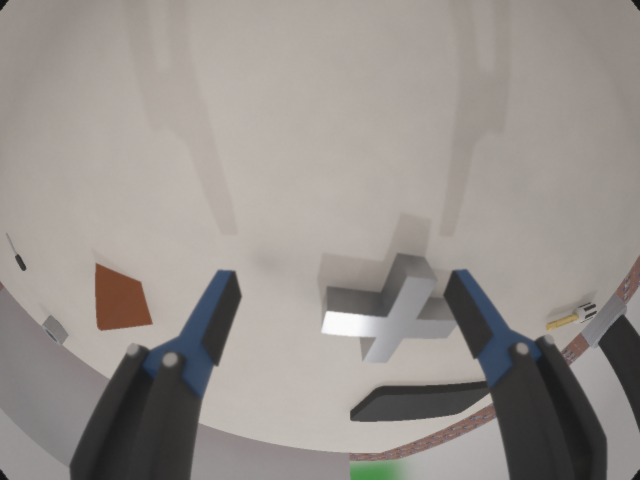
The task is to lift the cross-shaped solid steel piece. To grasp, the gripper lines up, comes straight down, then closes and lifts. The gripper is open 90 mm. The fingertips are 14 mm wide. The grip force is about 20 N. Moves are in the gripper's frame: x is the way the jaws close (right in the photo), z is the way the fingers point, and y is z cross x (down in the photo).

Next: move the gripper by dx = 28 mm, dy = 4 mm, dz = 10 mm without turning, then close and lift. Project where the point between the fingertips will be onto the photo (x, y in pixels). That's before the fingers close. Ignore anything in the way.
(405, 276)

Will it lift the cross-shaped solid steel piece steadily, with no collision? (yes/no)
yes
